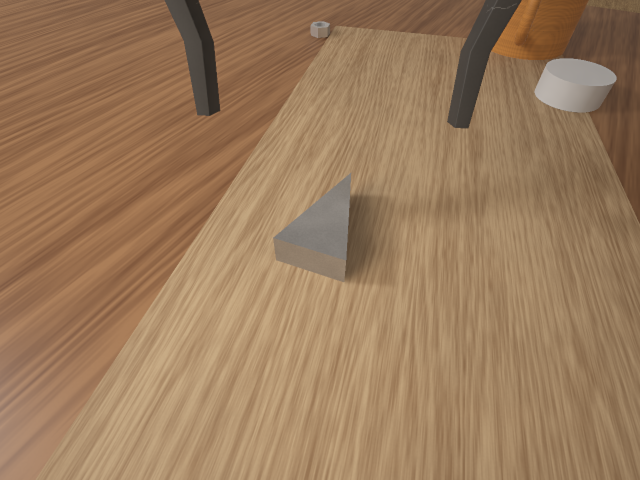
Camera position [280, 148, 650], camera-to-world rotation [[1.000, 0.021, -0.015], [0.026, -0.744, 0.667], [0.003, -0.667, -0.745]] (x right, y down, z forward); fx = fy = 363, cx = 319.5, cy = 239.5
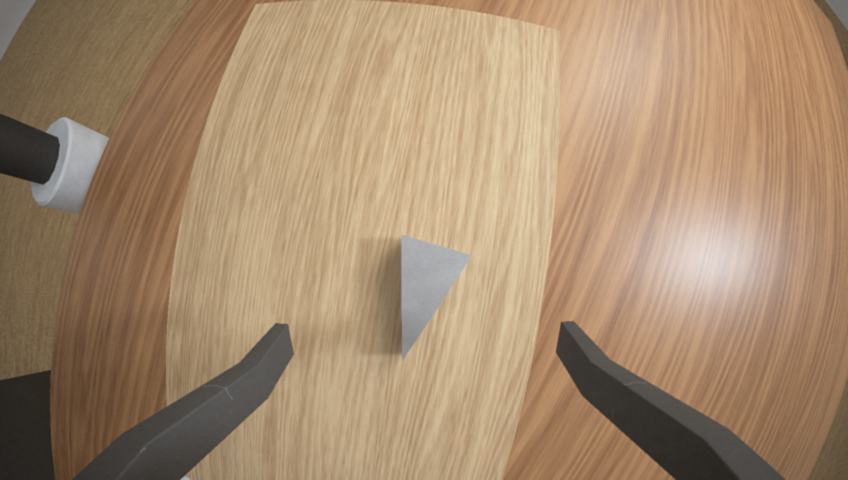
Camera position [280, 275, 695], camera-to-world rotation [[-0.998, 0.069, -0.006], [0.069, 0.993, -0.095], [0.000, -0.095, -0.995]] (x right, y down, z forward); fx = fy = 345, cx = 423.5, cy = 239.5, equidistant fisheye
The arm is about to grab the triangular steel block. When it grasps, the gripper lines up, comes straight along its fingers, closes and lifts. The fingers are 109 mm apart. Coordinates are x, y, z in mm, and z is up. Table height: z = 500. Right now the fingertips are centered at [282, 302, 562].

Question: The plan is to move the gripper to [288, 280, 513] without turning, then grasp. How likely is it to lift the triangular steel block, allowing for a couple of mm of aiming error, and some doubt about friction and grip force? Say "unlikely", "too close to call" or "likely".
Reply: too close to call
